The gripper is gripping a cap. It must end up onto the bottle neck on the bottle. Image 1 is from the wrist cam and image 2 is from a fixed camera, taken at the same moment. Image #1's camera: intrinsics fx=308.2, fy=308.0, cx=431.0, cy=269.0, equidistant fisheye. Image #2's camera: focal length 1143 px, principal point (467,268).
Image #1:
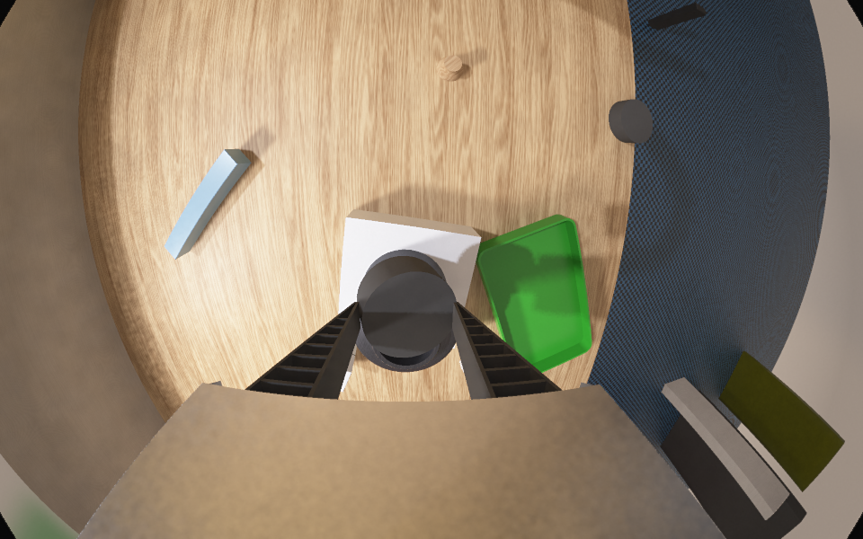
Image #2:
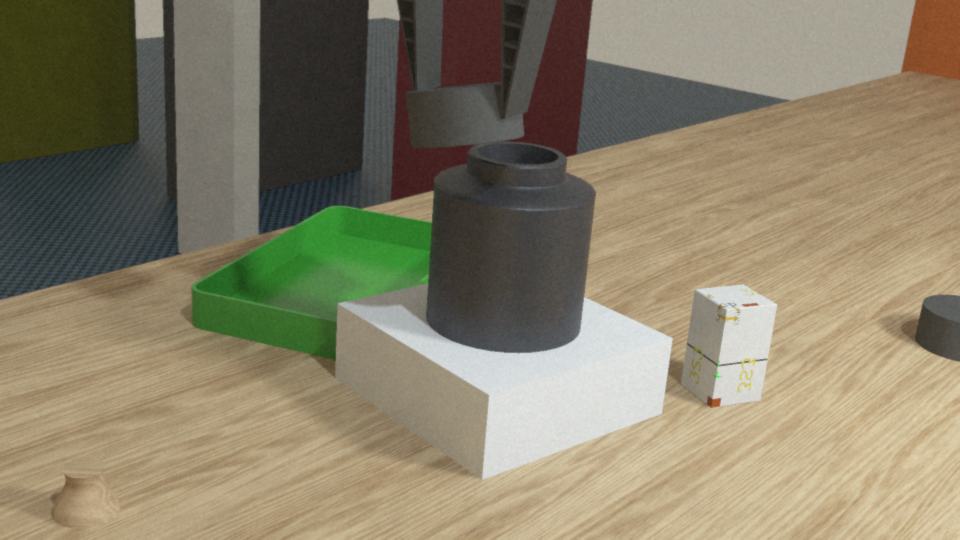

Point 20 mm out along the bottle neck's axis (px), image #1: (406,359)
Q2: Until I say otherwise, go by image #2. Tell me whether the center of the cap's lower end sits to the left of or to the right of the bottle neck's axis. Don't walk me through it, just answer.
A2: Left
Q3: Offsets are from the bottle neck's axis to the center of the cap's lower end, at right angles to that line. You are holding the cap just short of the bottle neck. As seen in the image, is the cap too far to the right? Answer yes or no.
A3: No
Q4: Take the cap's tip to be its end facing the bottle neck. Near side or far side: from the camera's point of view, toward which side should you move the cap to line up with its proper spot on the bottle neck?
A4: Far side
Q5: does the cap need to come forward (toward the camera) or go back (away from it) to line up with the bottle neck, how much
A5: back, 35.7 mm
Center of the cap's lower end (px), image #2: (467,141)
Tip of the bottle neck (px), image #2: (517,153)
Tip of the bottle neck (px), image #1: (406,343)
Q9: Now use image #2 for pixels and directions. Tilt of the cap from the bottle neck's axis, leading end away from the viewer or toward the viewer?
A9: Toward
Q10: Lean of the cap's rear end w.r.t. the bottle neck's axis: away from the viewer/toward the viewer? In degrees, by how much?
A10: Away, 9.6°
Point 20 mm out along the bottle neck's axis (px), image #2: (521,115)
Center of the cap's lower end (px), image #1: (400,297)
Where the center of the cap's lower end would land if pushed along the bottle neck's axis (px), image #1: (400,288)
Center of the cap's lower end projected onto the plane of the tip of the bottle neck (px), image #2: (465,167)
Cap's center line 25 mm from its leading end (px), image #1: (410,317)
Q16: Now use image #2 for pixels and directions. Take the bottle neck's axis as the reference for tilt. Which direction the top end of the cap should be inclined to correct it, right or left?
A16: It should be inclined to the right.
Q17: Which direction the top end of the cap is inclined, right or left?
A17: It is inclined to the left.
